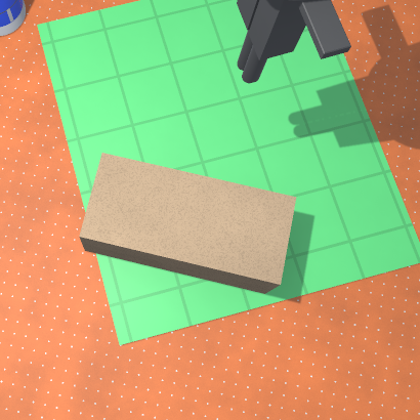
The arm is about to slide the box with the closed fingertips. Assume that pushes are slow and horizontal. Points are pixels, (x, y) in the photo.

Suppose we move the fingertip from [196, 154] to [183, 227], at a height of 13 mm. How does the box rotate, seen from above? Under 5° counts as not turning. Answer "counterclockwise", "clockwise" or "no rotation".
no rotation
